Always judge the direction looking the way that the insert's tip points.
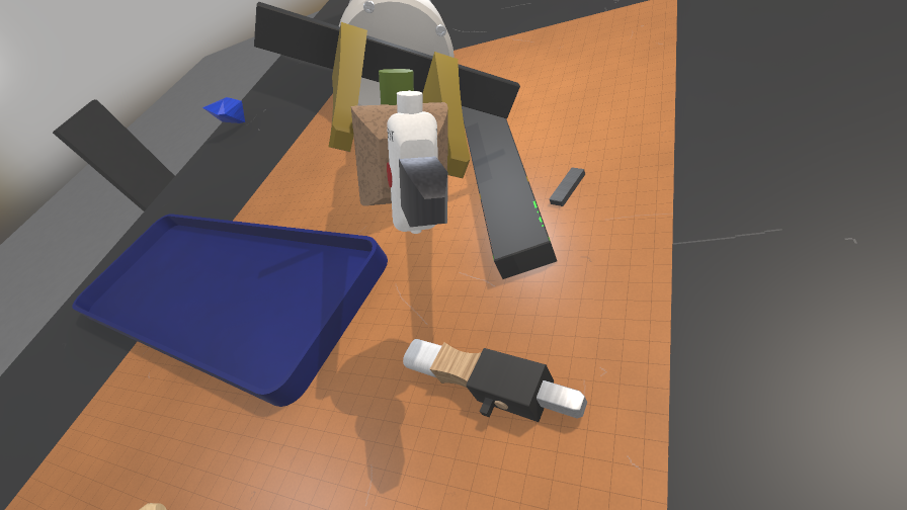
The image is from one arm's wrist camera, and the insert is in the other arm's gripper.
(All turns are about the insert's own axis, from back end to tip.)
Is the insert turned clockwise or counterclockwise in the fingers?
clockwise

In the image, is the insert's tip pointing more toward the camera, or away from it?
toward

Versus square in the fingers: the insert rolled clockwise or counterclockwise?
clockwise
